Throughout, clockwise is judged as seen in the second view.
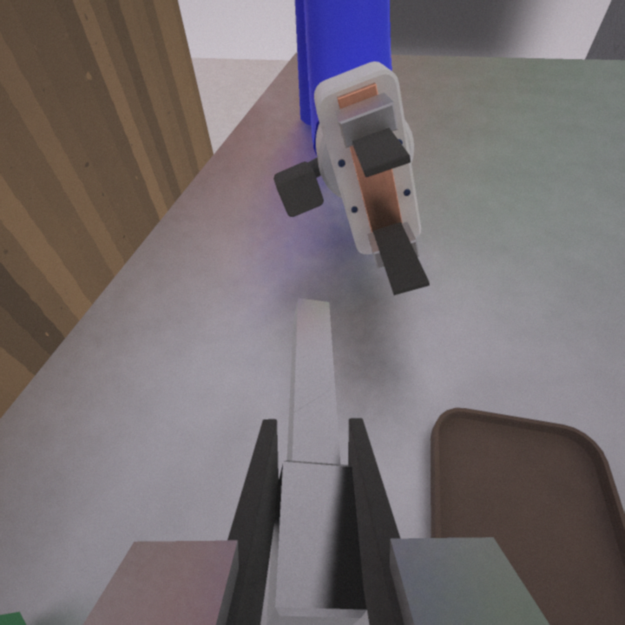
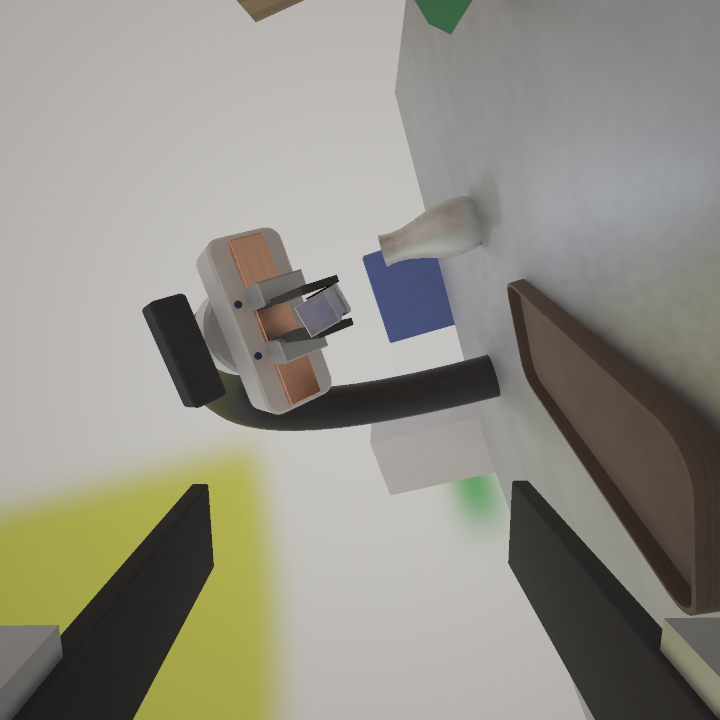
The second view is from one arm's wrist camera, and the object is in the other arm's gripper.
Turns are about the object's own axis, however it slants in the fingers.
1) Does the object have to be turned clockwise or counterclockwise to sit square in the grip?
Clockwise

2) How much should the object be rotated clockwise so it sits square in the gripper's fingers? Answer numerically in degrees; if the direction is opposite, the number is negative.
11

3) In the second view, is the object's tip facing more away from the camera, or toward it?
Toward
